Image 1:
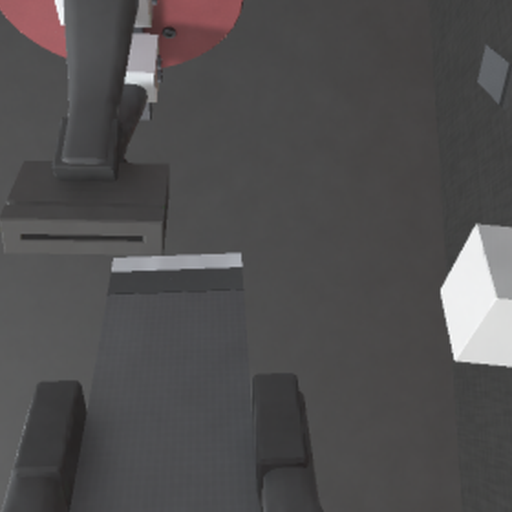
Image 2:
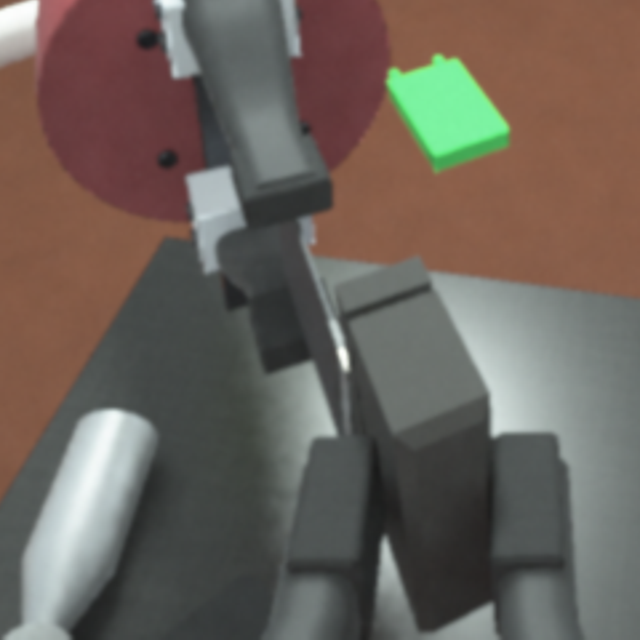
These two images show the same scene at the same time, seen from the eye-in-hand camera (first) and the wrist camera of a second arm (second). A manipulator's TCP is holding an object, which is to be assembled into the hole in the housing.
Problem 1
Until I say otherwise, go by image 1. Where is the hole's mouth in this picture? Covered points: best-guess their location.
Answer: [82, 238]
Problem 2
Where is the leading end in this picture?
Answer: [177, 257]
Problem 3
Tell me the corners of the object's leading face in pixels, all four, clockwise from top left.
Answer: [114, 257], [240, 253], [240, 256], [114, 261]
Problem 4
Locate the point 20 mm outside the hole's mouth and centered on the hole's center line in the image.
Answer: [65, 307]
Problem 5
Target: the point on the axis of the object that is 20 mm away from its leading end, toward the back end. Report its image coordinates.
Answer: [173, 334]
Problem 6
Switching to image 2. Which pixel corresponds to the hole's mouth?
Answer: [389, 371]
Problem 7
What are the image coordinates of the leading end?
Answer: [354, 434]
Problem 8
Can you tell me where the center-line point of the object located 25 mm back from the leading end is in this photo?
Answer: [314, 317]
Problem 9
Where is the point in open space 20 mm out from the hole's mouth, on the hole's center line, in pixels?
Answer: [347, 270]
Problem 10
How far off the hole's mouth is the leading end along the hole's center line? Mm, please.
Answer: 9.8 mm
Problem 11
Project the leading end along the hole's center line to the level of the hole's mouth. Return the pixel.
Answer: [373, 489]
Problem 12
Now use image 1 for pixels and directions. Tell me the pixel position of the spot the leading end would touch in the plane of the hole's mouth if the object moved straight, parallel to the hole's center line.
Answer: [179, 226]
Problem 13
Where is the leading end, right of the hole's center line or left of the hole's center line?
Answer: Right
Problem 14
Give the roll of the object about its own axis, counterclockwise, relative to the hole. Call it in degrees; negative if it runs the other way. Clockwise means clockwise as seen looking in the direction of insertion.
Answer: +4
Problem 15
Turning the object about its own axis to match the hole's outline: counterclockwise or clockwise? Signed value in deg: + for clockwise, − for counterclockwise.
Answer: +4
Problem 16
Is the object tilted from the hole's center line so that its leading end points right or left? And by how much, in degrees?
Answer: 0 deg
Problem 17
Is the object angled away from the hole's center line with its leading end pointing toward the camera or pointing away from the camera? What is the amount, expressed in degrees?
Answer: 0 deg
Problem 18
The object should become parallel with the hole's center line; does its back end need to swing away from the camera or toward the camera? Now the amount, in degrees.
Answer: 0 deg
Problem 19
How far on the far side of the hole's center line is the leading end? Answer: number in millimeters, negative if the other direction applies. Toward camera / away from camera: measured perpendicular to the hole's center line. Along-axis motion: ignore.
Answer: -7.6
